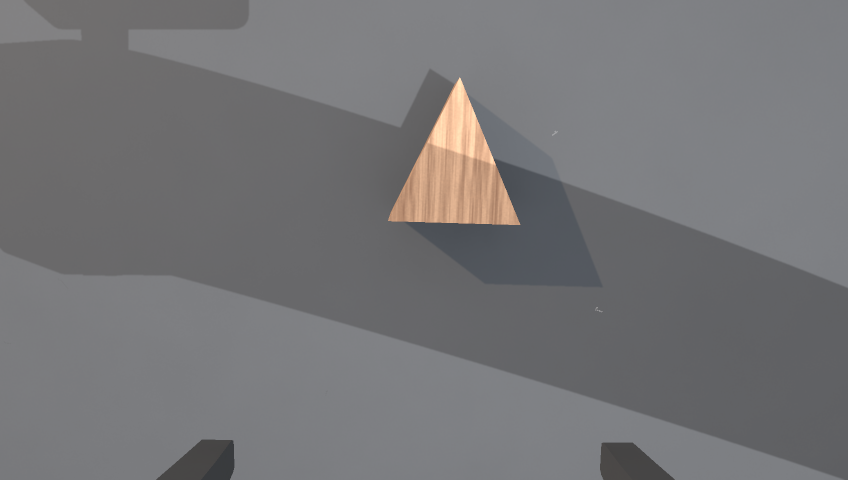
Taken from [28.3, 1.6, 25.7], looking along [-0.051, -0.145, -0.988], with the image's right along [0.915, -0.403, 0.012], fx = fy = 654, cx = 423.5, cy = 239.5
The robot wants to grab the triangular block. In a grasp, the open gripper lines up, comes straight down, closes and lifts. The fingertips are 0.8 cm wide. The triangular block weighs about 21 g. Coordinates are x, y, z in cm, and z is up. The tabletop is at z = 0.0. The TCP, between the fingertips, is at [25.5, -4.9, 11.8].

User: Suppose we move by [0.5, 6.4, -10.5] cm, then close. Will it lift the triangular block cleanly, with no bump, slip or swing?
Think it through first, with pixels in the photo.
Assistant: Open fingertips: [246, 165] and [471, 168]
Their height above the table: 1.4 cm
Way in: a finger hits the triangular block at [489, 179].
Answer: No.
